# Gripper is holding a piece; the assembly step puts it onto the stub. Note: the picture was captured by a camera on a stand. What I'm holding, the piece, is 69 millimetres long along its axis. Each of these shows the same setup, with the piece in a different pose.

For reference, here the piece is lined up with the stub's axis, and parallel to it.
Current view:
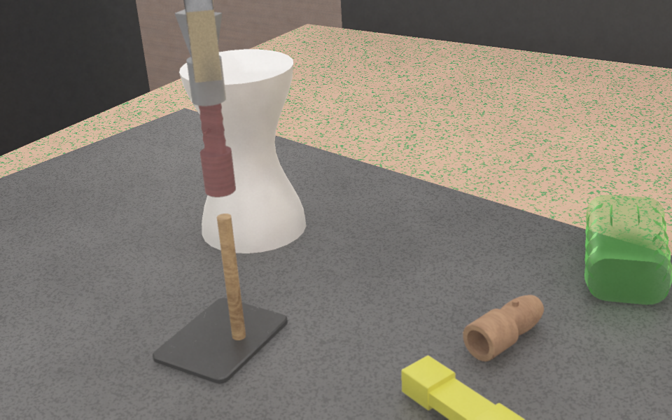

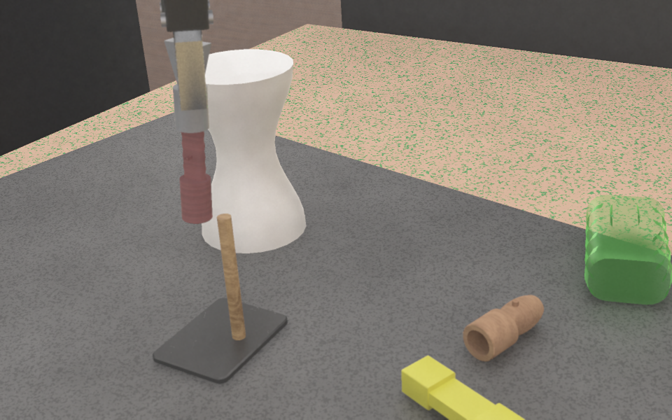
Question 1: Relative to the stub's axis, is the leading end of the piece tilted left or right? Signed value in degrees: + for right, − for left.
-4.4
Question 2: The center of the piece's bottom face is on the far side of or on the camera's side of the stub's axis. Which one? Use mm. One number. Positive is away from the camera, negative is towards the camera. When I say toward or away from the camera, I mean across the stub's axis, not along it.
-0.3
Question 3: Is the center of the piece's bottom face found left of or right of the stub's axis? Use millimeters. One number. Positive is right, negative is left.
-10.2
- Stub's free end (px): [223, 216]
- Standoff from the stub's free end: 1.2 mm

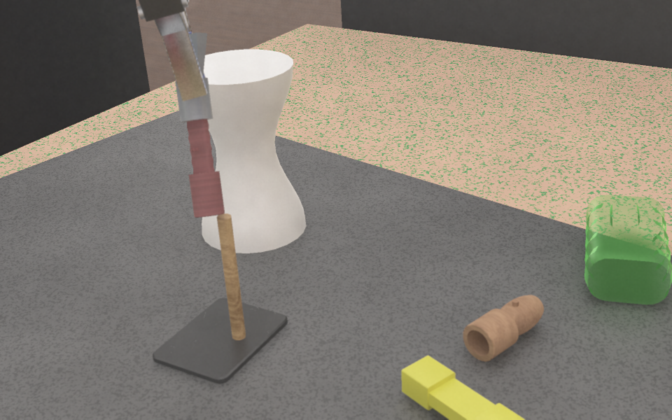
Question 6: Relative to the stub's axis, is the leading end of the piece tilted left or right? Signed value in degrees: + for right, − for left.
0.1
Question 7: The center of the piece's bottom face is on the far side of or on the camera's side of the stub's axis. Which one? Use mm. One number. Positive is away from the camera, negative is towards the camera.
-2.1
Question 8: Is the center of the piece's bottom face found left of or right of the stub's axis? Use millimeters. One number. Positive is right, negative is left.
-5.4
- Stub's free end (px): [223, 216]
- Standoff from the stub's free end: 2.4 mm
